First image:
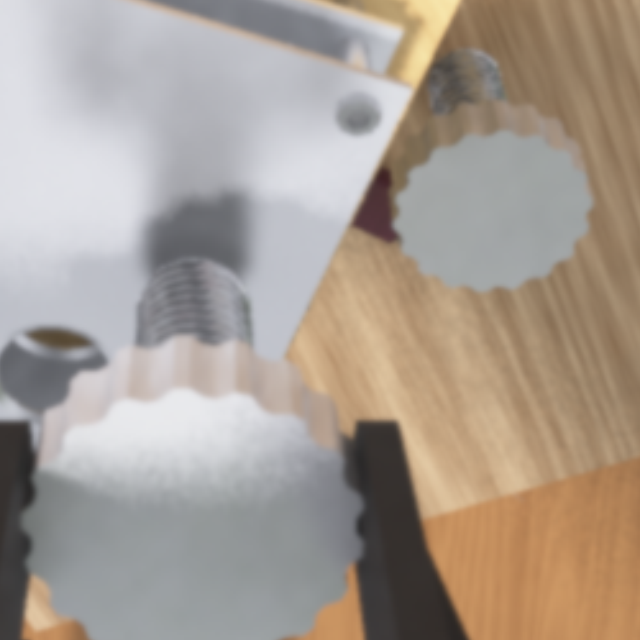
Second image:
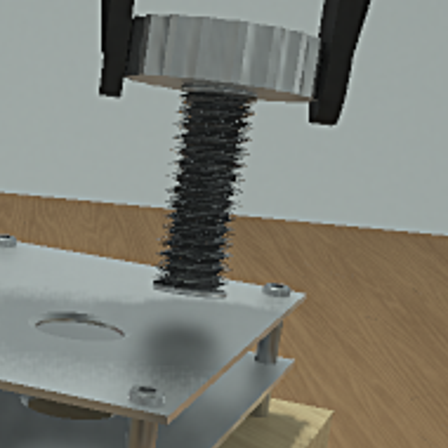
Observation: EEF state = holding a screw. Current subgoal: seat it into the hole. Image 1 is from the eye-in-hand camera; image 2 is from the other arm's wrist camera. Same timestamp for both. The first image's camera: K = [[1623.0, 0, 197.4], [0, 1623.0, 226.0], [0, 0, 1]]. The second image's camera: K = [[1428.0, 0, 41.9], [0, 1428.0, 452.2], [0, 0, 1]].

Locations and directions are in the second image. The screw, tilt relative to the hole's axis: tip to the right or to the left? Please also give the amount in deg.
1 degree left

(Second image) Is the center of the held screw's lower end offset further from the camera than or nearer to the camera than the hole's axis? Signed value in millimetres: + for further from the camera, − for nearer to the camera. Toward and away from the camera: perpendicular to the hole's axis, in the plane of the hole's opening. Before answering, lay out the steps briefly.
The second image: tip at (188, 293), hole at (79, 326)
The first image: tip at (194, 306), hole at (53, 376)
Let g be the gap along the axis, d the offset away from the second image's camera, and s the offset to the right in the second image
s ≈ 20.5 mm
In the second image it looks 9.0 mm out along the axis: 0.97 g + 0.25 d - 0.01 s = 9.0
In the first image it looks -12.4 mm out along the axis: 0.66 g - 0.74 d - 0.09 s = -12.4
Solving: g = 4.7 mm, d = 18.5 mm
So: +18.5

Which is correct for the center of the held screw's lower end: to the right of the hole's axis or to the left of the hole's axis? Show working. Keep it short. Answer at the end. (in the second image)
Tip at (188, 293), hole at (79, 326)
Gap along the axis ≈ 4.7 mm
Pushed straight in, it lands at (185, 315)
Its miss has a component of 103.5 px to the right
Scale that way ≈ 5.06 px/mm
Offset = 103.5 / 5.06 = 20.5 mm
So: Right

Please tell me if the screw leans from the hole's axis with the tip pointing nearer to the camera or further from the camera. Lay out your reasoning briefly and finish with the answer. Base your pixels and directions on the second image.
If it were straight, the screw would be seen about 77° from end-on
It's seen about 86° from end-on
Its rear end leans 86 - 77 = 9° further from the camera, so its tip points nearer to the camera
So: Nearer
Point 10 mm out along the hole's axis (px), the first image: (46, 422)
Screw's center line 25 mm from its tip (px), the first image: (193, 404)
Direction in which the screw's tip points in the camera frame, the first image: [0.00, -0.45, 0.89]
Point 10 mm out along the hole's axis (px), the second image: (85, 275)
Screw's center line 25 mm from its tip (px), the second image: (207, 168)
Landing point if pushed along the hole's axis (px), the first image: (194, 285)

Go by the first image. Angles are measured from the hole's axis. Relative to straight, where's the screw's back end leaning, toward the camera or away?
It's leaning toward the camera.
